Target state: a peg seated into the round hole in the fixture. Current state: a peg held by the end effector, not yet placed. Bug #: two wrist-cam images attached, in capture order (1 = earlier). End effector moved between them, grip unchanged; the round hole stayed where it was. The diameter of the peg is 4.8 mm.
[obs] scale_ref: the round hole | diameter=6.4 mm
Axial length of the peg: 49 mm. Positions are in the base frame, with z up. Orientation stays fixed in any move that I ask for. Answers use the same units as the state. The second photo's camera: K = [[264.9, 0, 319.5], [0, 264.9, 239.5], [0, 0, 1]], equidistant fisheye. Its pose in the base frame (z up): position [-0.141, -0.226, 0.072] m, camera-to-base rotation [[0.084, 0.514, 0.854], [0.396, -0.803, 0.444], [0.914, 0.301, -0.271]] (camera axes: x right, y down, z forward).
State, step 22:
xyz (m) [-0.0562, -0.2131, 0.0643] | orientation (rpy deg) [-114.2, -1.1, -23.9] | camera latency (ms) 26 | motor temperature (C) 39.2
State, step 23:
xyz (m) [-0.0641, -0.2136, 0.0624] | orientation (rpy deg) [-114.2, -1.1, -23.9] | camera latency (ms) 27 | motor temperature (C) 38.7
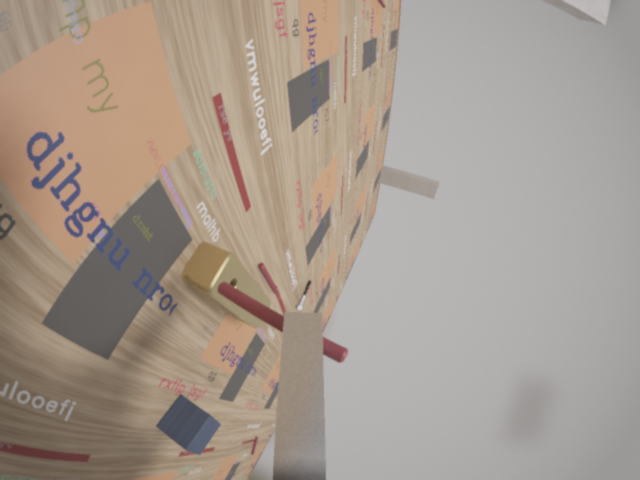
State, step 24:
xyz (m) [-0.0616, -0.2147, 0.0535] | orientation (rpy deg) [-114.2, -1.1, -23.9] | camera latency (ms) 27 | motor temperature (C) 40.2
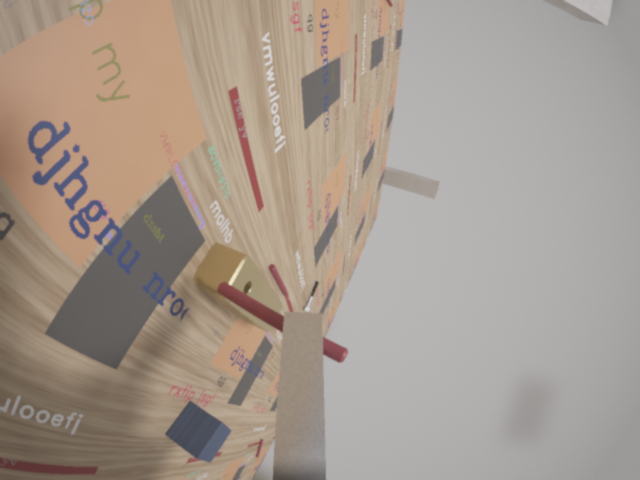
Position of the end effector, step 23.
[-0.0641, -0.2136, 0.0624]

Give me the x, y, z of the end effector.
[-0.0616, -0.2147, 0.0535]
